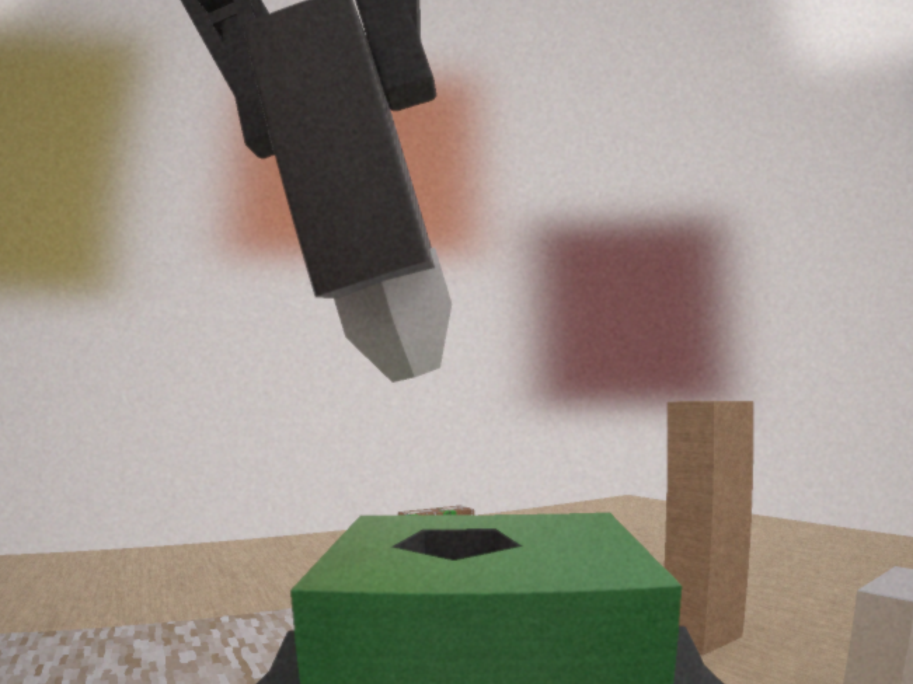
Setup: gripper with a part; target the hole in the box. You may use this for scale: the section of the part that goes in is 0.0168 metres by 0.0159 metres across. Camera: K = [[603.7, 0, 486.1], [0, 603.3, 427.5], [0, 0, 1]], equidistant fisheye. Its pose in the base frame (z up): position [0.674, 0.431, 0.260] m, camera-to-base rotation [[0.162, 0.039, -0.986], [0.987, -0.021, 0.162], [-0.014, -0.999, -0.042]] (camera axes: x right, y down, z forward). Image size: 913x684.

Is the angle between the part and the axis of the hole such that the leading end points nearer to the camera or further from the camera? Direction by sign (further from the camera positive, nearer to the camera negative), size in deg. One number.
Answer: 6.9
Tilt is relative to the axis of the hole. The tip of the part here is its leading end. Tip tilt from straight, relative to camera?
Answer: 6.9° away from the camera.
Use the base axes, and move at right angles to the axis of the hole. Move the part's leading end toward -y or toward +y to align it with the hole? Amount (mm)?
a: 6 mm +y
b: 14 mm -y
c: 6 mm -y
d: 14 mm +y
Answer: a
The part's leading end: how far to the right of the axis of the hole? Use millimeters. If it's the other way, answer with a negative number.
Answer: -6
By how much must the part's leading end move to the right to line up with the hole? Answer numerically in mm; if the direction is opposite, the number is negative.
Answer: 6
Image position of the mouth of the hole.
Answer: (457, 541)
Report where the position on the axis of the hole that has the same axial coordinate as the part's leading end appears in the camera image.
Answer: (454, 373)
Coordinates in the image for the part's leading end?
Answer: (416, 374)
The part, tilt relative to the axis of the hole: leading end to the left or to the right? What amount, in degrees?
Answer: Right, 16.4°
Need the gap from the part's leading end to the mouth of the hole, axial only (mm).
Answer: 26 mm
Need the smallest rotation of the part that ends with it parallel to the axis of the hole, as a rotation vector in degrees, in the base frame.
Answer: [-17, -5, 0]
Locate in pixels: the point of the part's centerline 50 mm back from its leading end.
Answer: (329, 79)
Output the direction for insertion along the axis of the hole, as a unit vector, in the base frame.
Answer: [-0.03, 0.00, -1.00]
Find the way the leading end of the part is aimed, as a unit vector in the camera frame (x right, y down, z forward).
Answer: [0.28, 0.94, 0.21]
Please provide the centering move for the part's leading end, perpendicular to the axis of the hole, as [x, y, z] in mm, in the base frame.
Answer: [1.0, 5.7, 0.0]
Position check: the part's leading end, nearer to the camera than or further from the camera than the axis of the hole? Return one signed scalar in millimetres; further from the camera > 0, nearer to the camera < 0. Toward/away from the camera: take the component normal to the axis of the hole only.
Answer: 1
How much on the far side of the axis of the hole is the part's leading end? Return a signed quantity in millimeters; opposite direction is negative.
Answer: 1
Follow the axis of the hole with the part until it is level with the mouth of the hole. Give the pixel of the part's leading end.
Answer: (420, 541)
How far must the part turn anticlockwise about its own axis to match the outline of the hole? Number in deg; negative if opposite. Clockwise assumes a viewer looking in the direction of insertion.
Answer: -1.1
